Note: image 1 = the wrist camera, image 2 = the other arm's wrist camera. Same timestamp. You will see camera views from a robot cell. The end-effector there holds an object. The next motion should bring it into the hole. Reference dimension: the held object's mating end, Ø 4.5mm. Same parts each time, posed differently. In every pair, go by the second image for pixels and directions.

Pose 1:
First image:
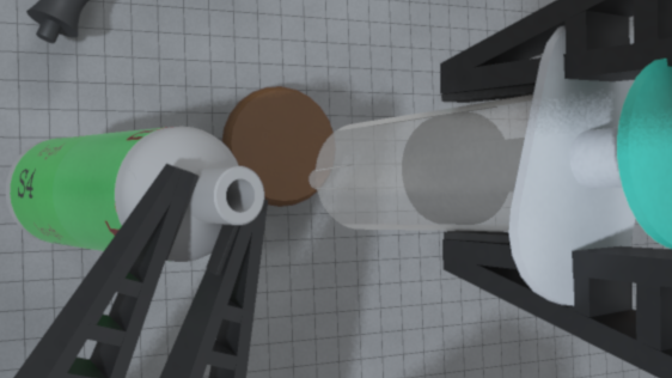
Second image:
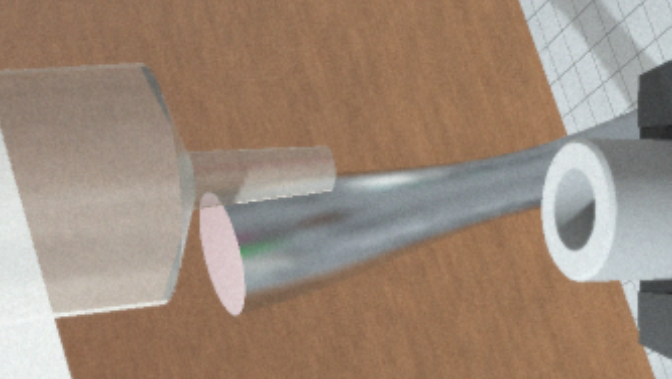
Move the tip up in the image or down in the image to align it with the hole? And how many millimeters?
3 mm down

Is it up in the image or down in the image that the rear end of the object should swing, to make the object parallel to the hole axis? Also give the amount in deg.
5 degrees up

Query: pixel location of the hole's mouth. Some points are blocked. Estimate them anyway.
[574, 209]

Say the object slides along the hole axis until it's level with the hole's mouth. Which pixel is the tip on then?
[548, 171]

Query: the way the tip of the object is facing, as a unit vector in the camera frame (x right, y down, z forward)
[0.91, -0.09, 0.41]

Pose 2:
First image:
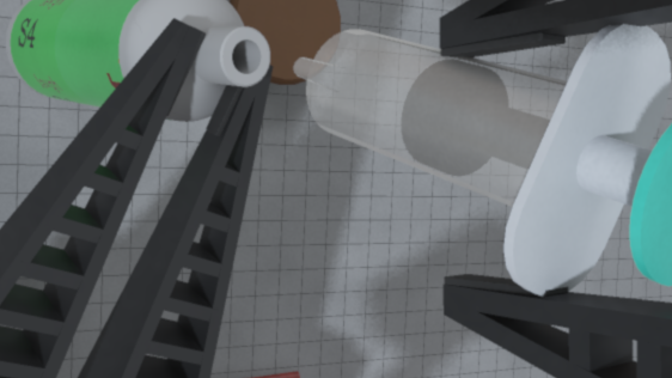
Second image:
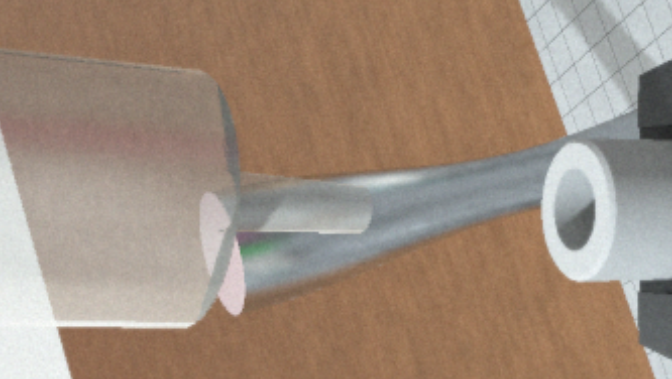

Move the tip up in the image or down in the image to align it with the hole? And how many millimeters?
0 mm

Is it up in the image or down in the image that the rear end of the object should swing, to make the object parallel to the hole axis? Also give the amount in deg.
3 degrees down

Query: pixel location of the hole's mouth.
[574, 209]

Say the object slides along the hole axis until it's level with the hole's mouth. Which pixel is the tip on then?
[582, 209]

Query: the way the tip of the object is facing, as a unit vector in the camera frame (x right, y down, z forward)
[0.84, 0.05, 0.54]

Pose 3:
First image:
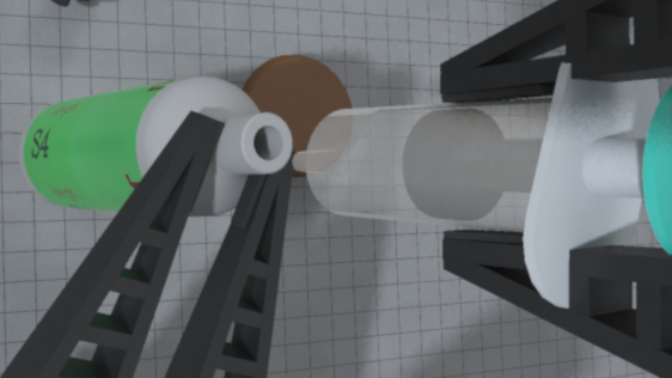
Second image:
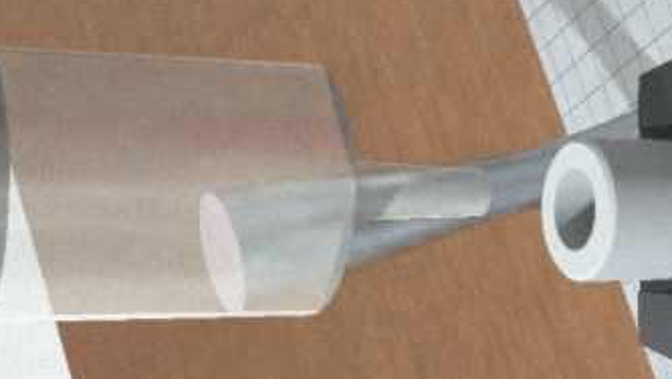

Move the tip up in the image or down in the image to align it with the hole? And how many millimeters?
1 mm down

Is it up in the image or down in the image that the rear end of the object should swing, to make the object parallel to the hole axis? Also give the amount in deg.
1 degree down

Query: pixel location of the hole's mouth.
[574, 209]

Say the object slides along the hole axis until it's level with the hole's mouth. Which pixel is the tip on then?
[596, 193]

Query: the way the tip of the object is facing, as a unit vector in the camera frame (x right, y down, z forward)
[0.90, 0.01, 0.45]

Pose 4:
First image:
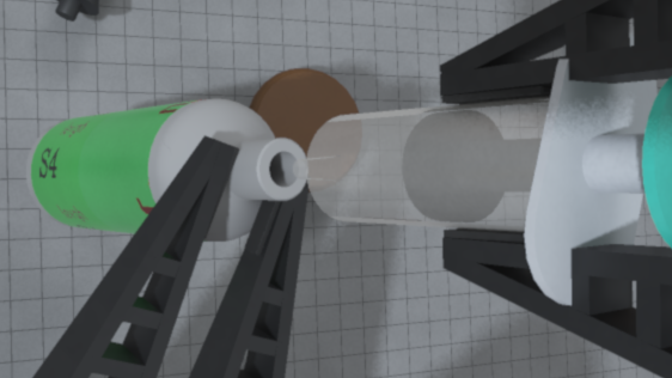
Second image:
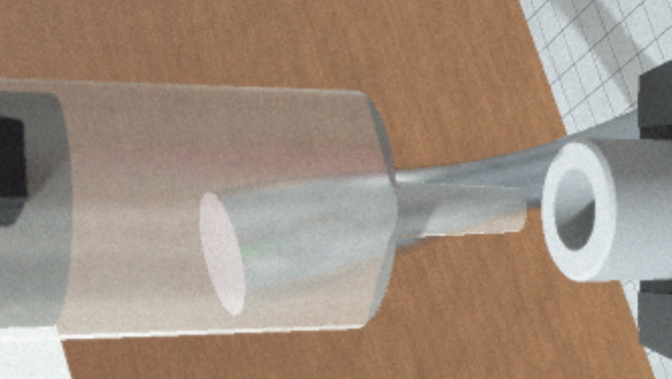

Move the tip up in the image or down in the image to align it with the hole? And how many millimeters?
0 mm

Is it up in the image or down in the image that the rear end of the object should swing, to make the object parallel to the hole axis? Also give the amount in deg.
0 degrees

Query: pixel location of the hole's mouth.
[574, 209]

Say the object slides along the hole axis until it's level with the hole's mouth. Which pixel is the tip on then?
[574, 209]

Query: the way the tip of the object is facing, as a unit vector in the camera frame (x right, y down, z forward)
[0.91, 0.00, 0.42]

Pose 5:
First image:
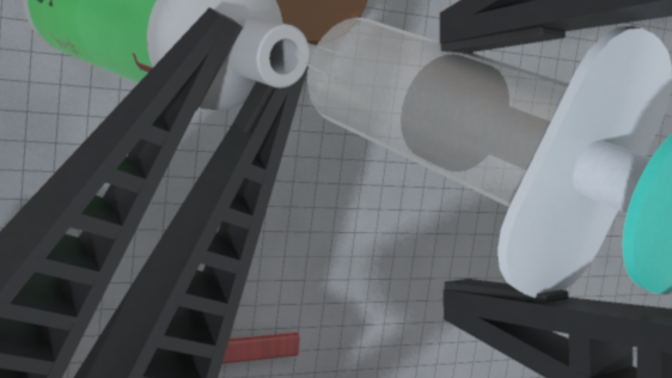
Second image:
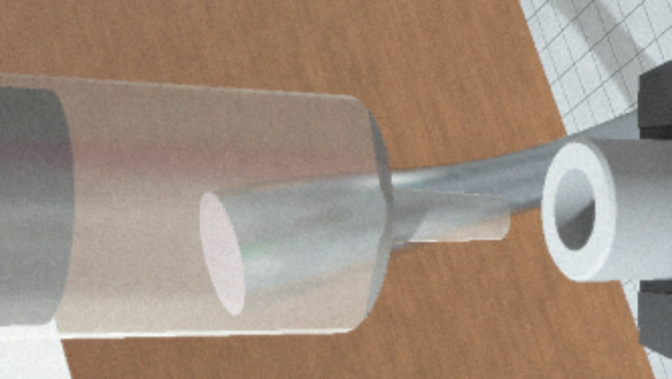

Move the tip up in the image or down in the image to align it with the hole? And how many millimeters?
1 mm up

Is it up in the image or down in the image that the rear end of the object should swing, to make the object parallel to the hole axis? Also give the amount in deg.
1 degree down

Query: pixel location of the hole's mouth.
[574, 209]

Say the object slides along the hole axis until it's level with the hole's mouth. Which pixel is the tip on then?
[564, 217]

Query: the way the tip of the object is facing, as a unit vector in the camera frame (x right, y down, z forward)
[0.88, 0.02, 0.48]

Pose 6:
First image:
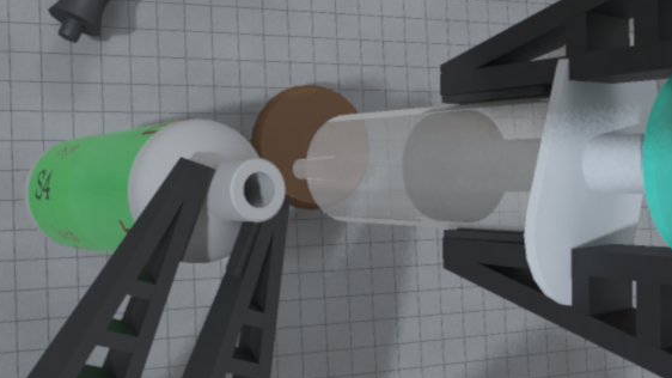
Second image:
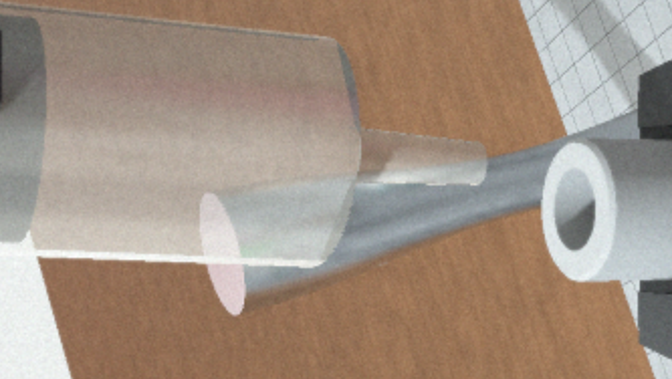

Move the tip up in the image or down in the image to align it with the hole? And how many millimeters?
4 mm down

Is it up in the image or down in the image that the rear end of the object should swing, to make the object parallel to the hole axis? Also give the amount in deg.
3 degrees down

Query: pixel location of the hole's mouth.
[574, 209]

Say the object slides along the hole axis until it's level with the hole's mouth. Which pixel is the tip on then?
[544, 164]

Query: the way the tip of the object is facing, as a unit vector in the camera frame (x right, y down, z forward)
[0.90, 0.05, 0.42]
